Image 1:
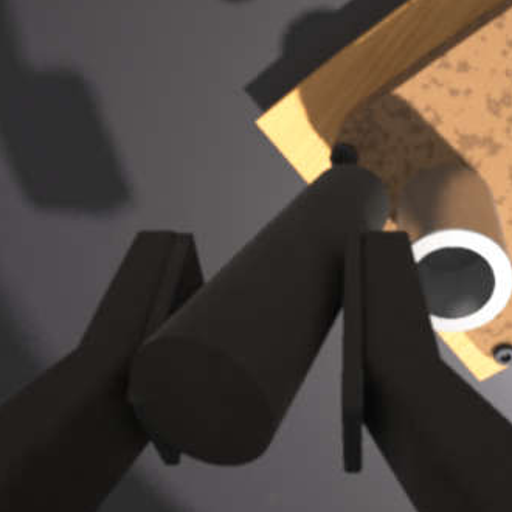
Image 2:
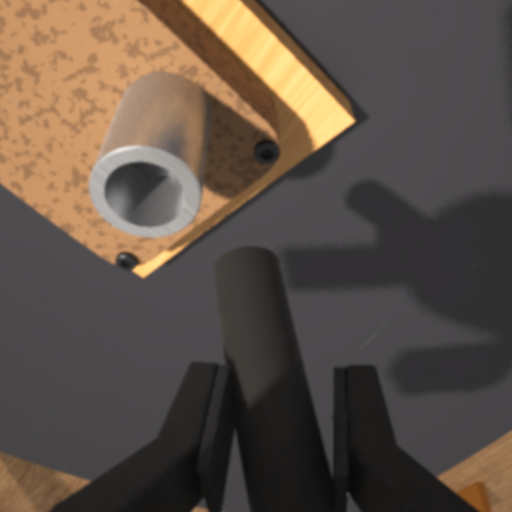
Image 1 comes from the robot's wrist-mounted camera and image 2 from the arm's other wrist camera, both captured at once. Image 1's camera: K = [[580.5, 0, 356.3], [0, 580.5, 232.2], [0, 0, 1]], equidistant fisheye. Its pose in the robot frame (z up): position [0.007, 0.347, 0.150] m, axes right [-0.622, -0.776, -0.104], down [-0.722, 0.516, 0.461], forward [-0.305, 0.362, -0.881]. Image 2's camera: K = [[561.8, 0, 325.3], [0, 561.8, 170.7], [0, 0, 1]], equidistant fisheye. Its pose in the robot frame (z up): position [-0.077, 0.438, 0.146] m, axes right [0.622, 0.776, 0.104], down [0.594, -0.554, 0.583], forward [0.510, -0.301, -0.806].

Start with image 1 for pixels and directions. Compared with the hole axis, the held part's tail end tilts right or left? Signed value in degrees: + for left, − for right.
7
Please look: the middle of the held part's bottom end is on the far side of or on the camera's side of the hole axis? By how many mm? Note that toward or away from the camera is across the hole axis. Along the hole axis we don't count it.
Camera's side, 16.7 mm
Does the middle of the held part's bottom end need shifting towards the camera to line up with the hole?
No
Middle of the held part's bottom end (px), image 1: (348, 204)
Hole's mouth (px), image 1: (452, 284)
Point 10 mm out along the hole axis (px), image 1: (455, 315)
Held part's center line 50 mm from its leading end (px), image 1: (216, 381)
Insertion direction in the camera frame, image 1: [0.10, -0.46, 0.88]
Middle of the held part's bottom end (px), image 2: (246, 268)
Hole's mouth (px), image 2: (144, 195)
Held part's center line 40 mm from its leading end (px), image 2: (281, 450)
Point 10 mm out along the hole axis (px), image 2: (136, 230)
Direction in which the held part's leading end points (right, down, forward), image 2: [-0.23, -0.65, 0.73]
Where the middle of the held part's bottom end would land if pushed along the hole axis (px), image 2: (246, 254)
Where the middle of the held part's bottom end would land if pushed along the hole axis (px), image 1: (351, 194)
